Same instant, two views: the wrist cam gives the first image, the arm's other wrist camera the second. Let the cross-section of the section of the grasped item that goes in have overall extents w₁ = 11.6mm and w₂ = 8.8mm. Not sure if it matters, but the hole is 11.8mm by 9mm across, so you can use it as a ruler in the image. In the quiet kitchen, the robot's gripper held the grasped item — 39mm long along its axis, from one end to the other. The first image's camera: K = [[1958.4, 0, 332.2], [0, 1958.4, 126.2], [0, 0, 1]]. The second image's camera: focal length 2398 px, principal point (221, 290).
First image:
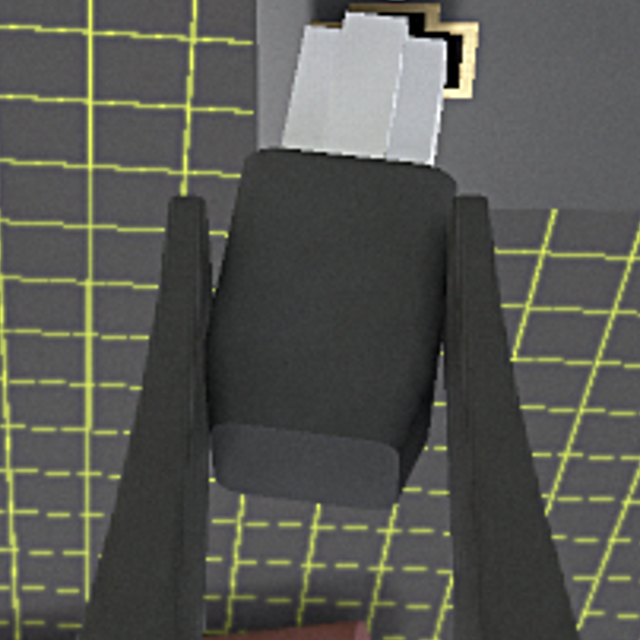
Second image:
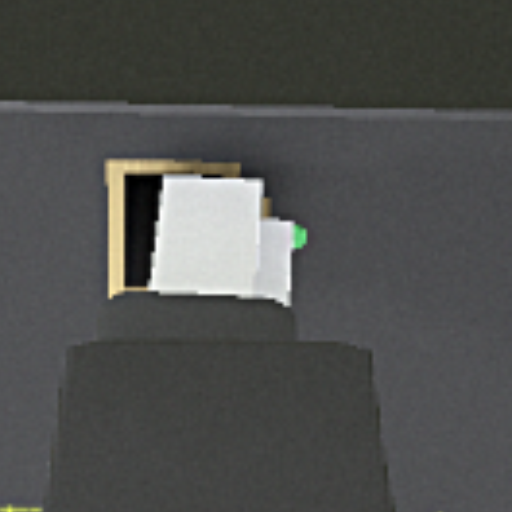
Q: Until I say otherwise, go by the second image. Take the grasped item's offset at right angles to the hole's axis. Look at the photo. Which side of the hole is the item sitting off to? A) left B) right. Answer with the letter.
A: B

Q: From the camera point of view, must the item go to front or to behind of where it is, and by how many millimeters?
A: To behind, 1.5 mm

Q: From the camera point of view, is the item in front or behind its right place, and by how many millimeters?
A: In front, 1.5 mm

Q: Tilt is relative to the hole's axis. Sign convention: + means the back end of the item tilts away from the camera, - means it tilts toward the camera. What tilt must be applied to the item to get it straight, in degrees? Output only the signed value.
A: +8

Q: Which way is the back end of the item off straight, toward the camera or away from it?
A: Toward the camera, by 8°.

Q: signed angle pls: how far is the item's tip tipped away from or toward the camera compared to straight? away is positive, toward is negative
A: +8°

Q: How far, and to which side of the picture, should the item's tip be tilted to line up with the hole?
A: 4° to the left

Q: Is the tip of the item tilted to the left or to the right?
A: The tip is tilted to the right.

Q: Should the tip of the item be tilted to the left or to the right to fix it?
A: The tip should be tilted to the left.
